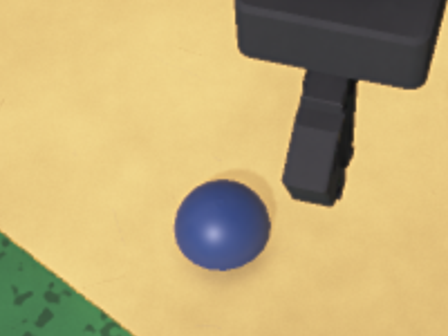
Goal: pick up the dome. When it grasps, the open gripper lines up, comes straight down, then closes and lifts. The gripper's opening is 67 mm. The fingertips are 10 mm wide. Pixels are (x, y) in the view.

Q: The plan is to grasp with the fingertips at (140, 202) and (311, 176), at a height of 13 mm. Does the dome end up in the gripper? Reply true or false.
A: false
